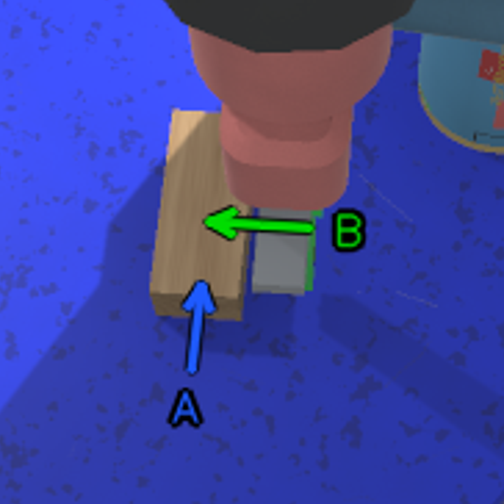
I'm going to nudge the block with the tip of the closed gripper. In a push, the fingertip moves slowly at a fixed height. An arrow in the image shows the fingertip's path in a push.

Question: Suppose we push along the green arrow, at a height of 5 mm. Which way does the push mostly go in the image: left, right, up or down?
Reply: left

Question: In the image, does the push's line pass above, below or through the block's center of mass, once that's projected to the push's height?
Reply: Through it

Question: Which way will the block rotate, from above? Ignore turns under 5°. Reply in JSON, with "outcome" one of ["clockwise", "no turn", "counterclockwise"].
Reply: {"outcome": "no turn"}
